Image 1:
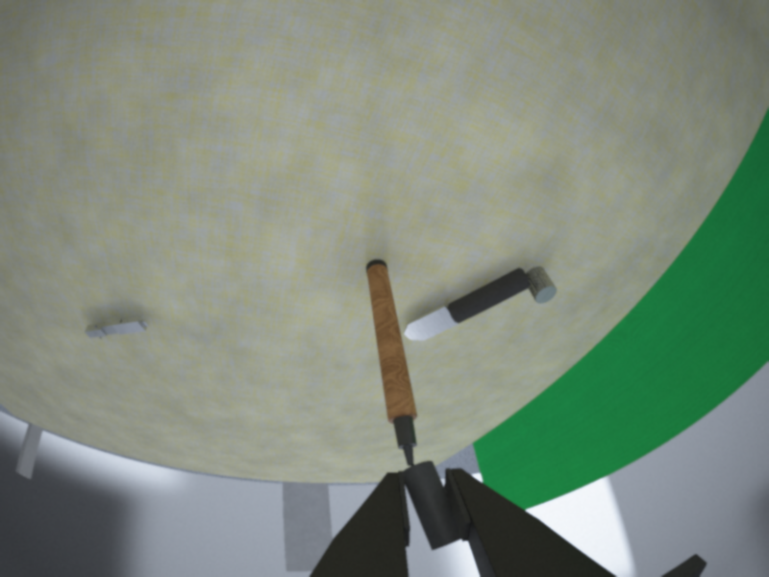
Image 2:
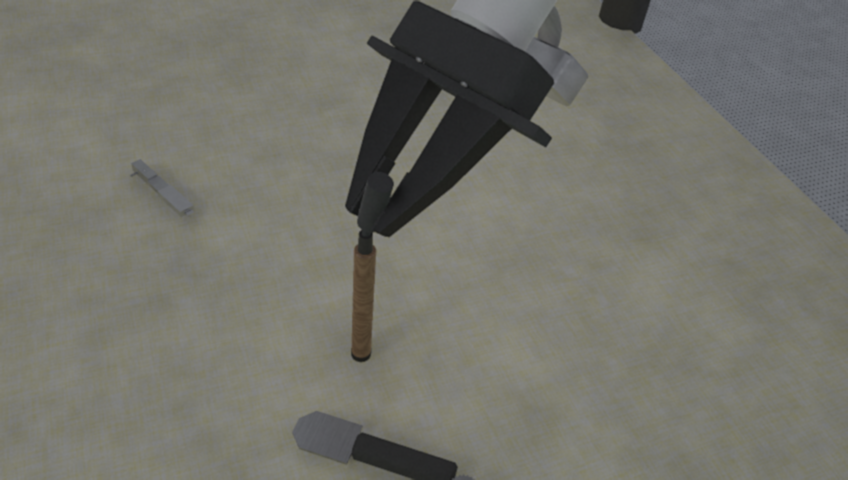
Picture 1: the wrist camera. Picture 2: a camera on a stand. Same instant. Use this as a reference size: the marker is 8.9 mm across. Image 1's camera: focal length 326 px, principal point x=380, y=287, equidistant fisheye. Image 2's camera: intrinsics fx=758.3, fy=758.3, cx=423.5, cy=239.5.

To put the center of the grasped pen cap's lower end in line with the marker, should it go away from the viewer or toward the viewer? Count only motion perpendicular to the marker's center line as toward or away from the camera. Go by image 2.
Away

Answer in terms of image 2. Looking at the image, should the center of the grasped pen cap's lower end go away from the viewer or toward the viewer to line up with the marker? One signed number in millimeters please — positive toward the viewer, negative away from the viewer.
-1.4

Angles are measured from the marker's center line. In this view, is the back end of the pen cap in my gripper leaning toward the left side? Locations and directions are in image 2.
No

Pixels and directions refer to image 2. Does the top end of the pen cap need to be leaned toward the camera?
No

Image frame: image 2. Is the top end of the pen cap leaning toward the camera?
Yes
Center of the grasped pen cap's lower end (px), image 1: x=416, y=467
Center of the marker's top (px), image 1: x=410, y=465
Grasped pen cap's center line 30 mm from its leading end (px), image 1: x=444, y=533
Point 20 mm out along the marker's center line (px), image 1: x=418, y=511
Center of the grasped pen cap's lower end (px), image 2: x=369, y=223
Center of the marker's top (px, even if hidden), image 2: x=366, y=223
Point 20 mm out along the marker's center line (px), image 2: x=367, y=195
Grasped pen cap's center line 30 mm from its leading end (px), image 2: x=379, y=187
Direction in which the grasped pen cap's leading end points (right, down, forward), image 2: [-0.23, 0.59, 0.78]
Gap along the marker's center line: 1.5 mm
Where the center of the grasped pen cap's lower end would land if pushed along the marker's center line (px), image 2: x=369, y=225
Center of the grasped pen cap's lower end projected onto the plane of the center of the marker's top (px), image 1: x=416, y=464
